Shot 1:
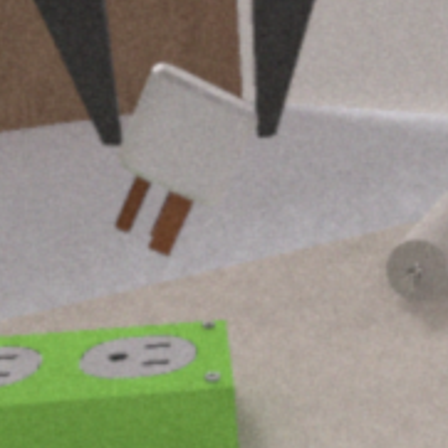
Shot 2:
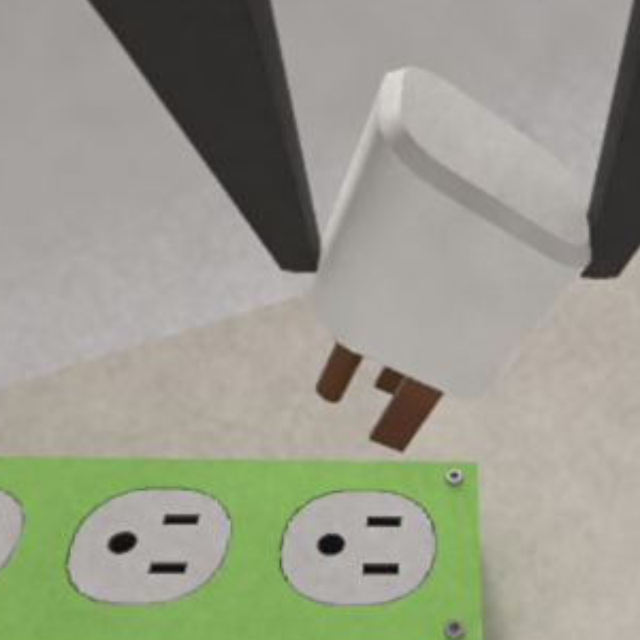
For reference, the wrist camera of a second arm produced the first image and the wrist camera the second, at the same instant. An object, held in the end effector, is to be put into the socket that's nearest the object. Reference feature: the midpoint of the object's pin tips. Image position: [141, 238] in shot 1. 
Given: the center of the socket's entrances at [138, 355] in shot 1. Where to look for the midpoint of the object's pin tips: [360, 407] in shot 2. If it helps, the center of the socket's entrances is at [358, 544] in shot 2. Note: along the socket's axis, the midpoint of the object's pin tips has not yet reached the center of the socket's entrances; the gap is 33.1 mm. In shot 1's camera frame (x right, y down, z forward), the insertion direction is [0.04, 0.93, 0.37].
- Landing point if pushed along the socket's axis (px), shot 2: [378, 526]
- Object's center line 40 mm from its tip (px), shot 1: [200, 105]
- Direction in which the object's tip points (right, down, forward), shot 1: [-0.44, 0.84, 0.31]
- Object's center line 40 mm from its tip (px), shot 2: [479, 196]
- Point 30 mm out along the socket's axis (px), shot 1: [127, 255]
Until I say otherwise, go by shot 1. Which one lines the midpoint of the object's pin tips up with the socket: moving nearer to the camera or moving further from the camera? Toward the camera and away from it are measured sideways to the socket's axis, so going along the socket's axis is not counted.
Nearer
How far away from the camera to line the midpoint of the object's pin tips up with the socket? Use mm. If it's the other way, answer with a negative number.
-4.7
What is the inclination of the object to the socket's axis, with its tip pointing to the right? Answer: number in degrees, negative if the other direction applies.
-28
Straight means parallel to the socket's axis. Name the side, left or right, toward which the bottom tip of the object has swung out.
left
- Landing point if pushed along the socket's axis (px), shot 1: [153, 347]
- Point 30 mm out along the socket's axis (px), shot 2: [337, 441]
